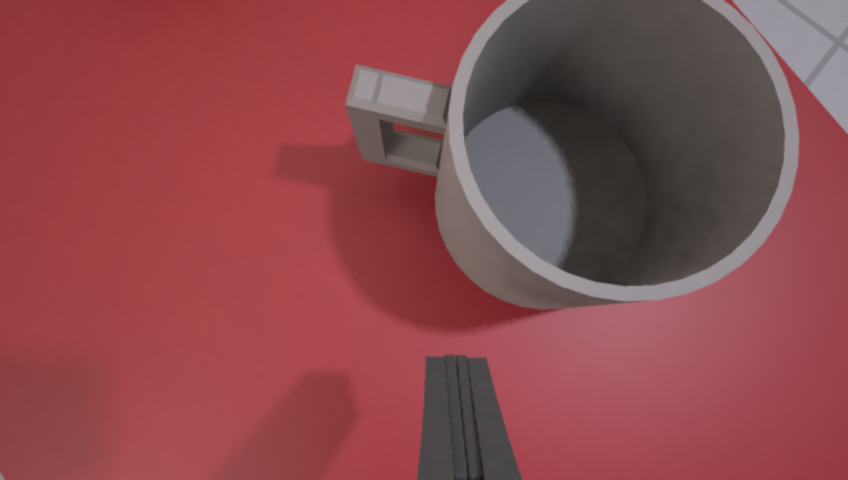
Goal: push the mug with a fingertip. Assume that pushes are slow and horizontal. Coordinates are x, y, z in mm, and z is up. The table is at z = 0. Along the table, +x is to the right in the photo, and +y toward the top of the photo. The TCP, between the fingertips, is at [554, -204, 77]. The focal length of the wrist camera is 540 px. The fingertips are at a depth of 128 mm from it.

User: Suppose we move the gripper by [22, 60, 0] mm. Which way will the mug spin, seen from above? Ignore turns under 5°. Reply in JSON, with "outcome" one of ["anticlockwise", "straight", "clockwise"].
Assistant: {"outcome": "clockwise"}

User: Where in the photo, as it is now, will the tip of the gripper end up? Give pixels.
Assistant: [537, 143]

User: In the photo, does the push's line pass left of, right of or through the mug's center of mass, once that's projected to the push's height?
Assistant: Left of it
